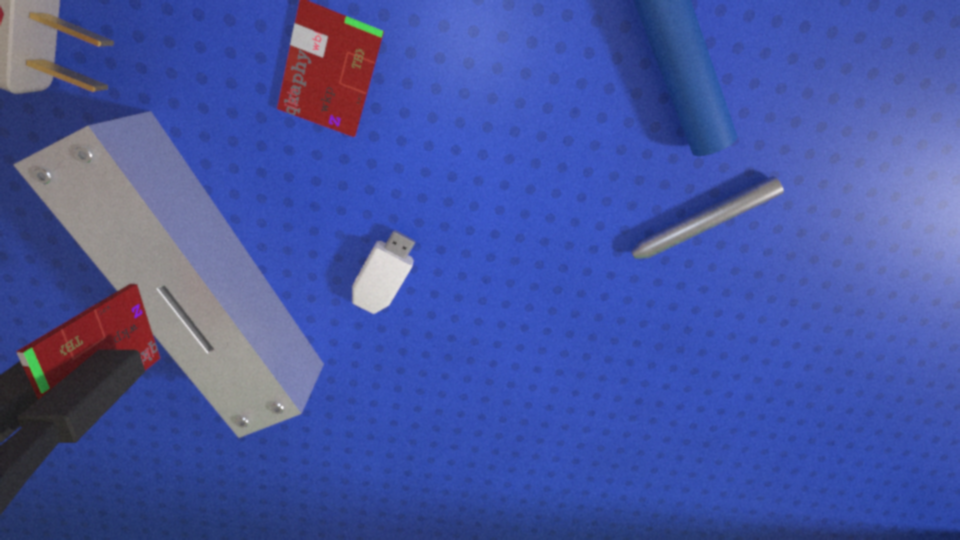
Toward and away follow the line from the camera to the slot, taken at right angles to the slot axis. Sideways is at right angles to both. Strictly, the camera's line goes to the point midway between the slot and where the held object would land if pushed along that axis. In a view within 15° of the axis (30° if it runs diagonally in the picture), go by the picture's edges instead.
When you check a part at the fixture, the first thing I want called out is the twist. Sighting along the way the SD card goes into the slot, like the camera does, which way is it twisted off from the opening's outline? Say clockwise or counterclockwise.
clockwise

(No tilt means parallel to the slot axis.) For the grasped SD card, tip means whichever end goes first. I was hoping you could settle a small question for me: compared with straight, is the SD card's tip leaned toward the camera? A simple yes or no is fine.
Yes

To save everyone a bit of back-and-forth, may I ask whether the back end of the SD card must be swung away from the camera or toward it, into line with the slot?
Toward

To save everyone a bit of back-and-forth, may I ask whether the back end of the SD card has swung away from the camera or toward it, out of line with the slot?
Away

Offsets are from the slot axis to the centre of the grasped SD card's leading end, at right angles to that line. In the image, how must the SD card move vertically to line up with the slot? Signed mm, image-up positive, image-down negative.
-7.2 mm
